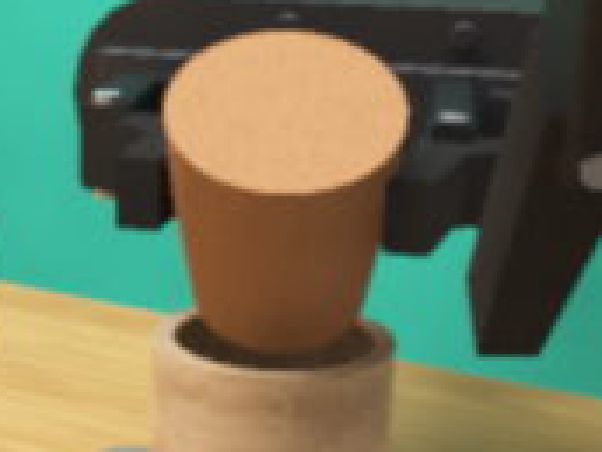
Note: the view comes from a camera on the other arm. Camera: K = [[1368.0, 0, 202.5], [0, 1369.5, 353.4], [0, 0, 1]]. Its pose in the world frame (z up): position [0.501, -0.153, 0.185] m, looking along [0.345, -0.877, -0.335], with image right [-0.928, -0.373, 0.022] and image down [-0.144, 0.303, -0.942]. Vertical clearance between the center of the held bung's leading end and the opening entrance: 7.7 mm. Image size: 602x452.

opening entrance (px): [274, 336]
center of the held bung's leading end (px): [279, 286]
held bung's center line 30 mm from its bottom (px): [283, 145]
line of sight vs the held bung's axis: 42°
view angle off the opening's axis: 71°
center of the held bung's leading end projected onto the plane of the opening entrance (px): [277, 332]
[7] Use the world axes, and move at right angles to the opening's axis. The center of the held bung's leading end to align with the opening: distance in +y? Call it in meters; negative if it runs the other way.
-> +0.0022
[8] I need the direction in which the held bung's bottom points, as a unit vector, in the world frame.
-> [0.16, -0.50, -0.85]
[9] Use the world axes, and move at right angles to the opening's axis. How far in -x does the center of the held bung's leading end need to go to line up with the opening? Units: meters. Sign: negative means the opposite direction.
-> +0.0002
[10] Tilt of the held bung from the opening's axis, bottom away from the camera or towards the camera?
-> away
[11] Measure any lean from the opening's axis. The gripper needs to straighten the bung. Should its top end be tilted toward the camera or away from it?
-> away
